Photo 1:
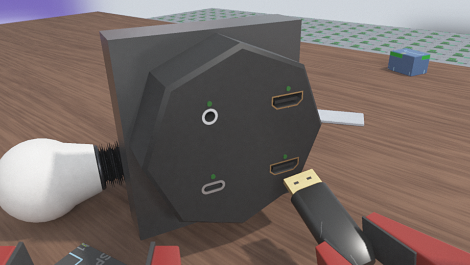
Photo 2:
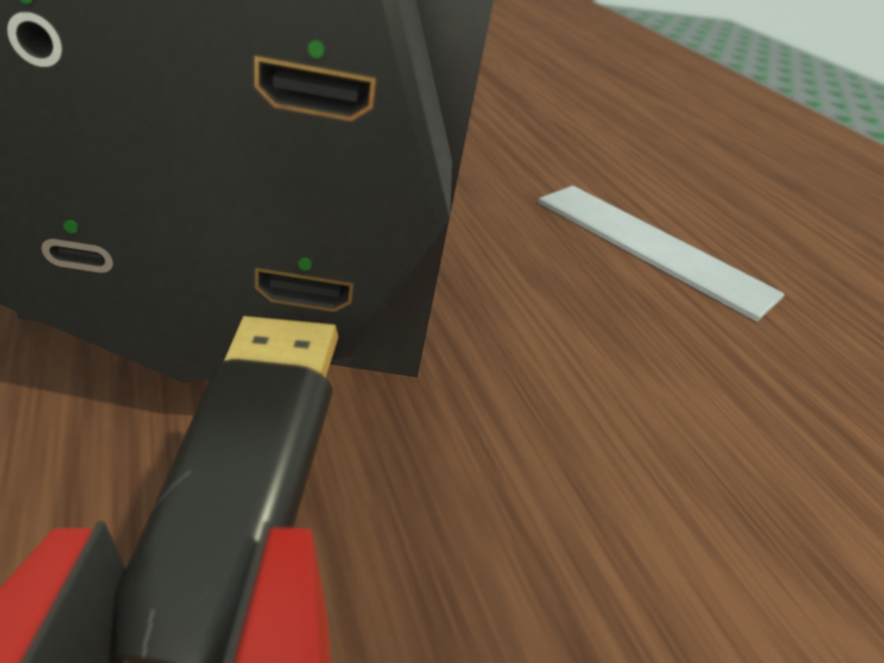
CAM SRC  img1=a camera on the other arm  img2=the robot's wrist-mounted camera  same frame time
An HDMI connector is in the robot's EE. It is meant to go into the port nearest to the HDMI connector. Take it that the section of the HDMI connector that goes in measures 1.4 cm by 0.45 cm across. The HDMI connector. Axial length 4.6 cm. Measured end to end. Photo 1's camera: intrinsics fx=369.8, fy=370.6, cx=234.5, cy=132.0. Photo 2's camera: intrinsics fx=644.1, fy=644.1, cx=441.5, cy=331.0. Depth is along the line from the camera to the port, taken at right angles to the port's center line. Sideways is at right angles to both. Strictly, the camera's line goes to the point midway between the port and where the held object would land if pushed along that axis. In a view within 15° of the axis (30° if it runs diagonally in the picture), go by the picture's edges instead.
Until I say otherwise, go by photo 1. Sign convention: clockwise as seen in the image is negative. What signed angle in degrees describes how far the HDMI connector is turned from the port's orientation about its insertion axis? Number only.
10
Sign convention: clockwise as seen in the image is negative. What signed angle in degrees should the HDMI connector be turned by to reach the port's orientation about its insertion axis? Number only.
-10
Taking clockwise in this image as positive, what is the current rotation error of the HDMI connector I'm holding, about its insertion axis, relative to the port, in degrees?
-10°
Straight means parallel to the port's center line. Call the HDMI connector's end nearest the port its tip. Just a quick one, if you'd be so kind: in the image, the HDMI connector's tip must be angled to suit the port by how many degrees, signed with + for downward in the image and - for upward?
+13°
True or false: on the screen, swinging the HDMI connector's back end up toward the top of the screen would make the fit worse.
False
